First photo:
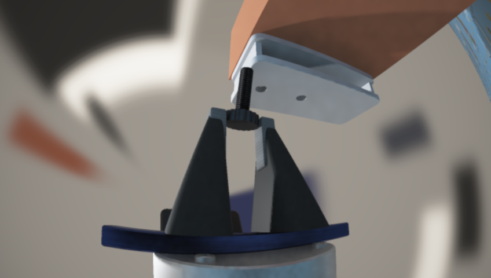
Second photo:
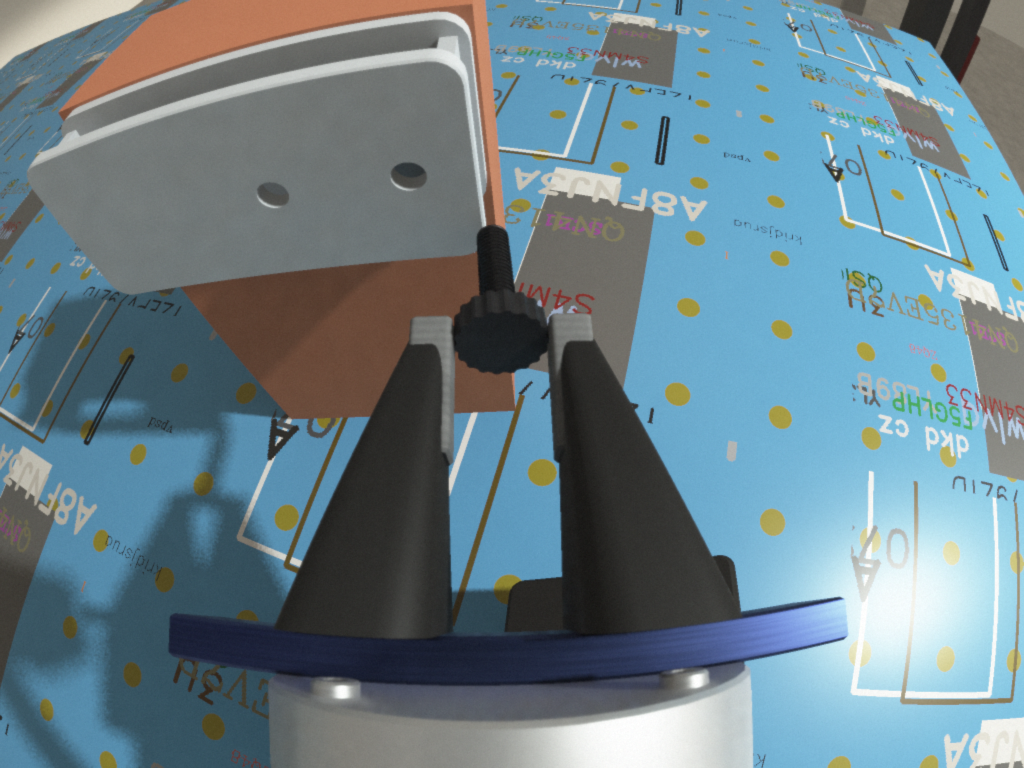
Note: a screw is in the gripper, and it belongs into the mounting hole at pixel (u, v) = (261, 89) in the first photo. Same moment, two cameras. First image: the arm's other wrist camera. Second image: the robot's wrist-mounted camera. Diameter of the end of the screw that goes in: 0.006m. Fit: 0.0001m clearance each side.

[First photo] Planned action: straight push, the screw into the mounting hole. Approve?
Not yet. Tilt the screw's back end 6° to the right and 6° nearer to the camera, pivoting on its leading end. Move the screw 6.6 mm to the right and 18.2 mm further from the camera. Then guide it straight in.
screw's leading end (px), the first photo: (246, 70)
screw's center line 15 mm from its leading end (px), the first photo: (243, 99)
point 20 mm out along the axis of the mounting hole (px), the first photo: (262, 123)
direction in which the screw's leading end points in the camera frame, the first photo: [0.10, -0.97, 0.24]
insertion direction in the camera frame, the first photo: [0.00, -0.94, 0.34]
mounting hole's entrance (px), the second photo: (408, 176)
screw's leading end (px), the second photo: (492, 236)
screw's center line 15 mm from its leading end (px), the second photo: (497, 292)
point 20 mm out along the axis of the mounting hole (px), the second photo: (394, 264)
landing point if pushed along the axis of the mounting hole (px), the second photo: (492, 230)
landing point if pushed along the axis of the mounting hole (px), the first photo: (246, 67)
